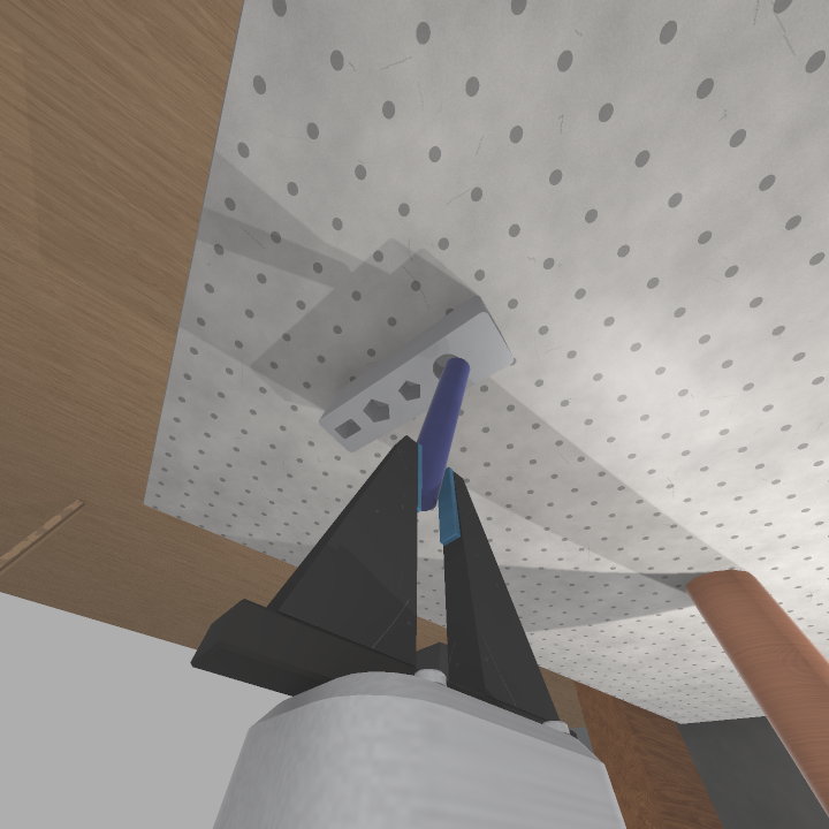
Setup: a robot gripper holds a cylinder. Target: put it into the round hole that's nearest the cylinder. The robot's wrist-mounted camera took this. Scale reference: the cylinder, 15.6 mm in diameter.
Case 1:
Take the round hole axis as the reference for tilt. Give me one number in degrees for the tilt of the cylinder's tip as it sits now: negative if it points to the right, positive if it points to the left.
-12°
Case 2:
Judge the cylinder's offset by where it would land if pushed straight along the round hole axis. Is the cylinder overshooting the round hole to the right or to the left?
right
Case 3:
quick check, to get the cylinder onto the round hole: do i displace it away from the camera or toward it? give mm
away from the camera, 5.5 mm
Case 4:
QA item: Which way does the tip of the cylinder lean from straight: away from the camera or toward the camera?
The tip leans 8° toward the camera.
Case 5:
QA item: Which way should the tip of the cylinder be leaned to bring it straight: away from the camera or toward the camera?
The tip should be leaned 8° away from the camera.
